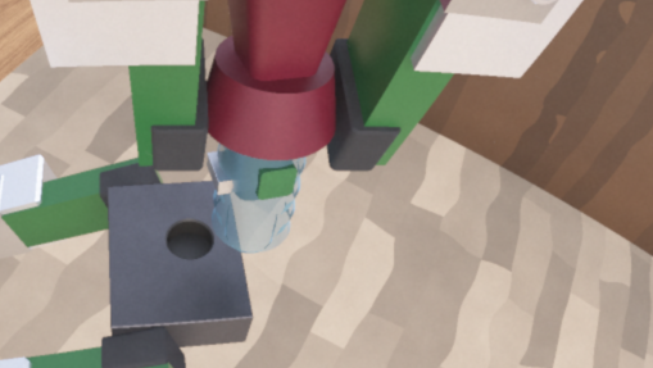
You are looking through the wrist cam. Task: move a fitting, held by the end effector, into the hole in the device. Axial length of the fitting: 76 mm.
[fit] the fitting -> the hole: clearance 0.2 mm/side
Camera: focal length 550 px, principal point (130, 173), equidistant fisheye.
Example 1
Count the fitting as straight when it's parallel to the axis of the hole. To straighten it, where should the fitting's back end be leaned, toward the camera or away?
It should be leaned toward the camera.

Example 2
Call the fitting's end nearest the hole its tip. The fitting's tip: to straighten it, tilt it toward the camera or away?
Away, by 5°.

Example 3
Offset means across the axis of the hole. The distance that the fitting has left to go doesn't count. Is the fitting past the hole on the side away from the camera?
No

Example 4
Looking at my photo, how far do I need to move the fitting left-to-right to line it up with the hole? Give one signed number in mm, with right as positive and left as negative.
-15.5 mm
